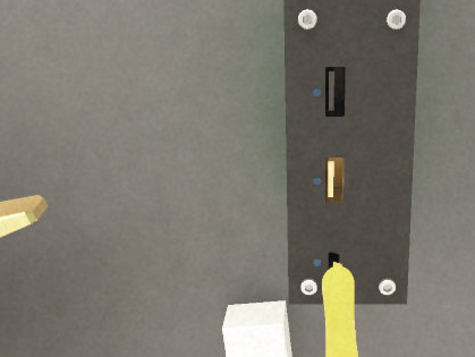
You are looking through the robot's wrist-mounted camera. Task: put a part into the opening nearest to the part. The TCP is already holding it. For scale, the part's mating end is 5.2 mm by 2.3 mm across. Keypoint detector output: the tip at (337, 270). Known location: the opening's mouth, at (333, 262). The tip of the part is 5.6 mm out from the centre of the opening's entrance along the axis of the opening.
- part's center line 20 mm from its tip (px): (339, 312)
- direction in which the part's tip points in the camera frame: [0.00, -0.31, 0.95]
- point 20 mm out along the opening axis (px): (335, 301)
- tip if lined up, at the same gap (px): (334, 272)
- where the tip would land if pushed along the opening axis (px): (336, 260)
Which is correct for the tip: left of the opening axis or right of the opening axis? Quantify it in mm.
0.8 mm right
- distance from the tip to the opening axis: 0.8 mm
